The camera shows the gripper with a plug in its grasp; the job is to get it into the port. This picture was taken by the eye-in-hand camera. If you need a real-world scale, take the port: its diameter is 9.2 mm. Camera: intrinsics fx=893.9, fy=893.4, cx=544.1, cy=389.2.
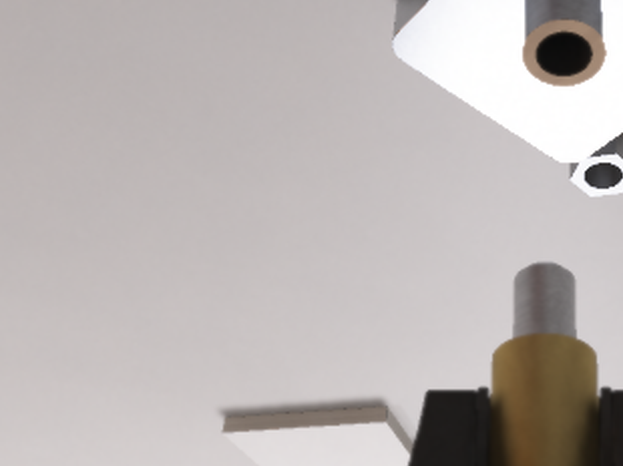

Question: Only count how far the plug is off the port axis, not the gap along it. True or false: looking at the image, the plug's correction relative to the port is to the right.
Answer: True

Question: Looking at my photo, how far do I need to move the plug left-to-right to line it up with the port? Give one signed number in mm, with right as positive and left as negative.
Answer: +3.1 mm

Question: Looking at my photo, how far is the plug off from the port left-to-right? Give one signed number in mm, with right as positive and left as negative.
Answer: -3.1 mm

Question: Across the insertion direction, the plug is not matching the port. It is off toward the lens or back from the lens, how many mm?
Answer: Back from the lens, 2.9 mm.
